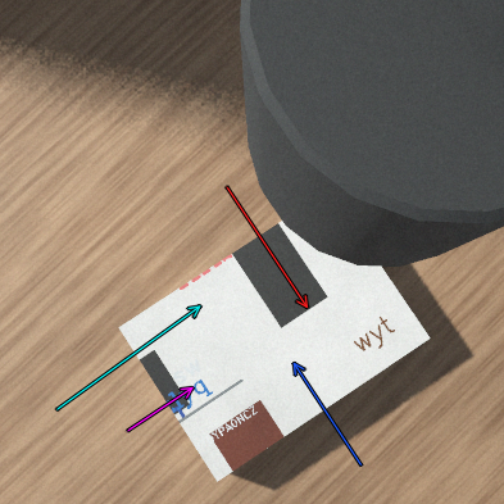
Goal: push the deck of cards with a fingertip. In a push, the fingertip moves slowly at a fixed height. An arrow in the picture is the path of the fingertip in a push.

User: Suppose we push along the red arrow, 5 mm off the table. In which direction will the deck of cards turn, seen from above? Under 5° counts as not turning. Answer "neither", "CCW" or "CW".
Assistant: CW

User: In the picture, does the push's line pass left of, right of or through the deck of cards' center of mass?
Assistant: Right of it

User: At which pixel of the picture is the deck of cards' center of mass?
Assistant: [273, 333]
